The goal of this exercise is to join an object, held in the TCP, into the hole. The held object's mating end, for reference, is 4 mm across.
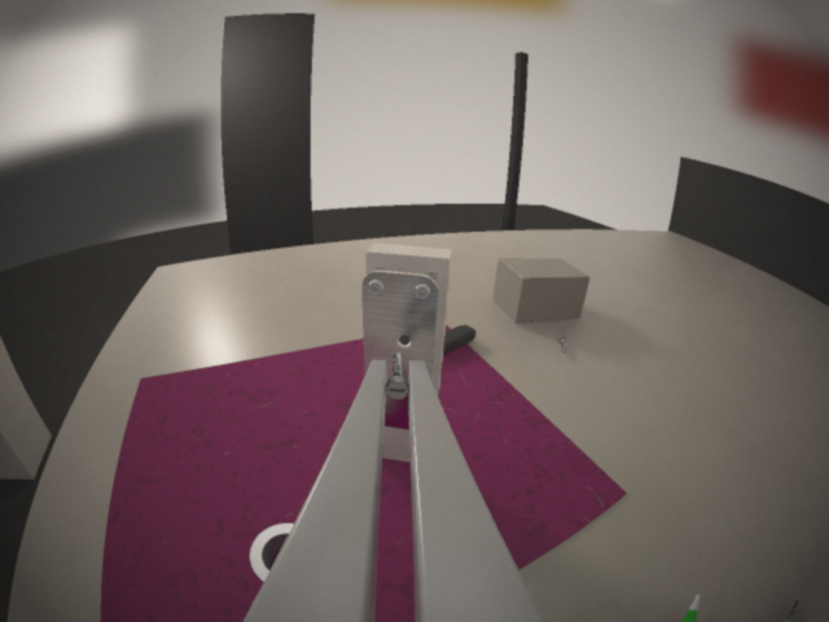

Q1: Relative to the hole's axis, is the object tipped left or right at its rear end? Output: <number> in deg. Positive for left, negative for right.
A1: -9

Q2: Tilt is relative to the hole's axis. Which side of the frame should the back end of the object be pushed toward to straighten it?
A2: Left

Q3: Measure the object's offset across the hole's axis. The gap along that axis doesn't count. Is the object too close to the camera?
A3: No.

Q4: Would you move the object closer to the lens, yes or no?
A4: Yes

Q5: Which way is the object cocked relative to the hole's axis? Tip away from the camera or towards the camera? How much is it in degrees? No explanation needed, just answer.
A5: Away, 8°

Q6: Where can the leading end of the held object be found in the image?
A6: (398, 356)

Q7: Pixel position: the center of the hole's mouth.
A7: (404, 341)

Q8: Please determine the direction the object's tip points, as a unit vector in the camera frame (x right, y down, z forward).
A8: [-0.03, -0.37, 0.93]

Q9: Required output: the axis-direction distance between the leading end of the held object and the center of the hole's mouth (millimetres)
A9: 5 mm

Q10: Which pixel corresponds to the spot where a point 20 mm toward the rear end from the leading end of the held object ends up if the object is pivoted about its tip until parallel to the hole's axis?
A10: (385, 389)

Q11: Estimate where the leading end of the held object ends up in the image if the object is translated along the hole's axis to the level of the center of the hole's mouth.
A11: (400, 349)

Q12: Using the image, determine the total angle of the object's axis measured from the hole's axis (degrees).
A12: 12°
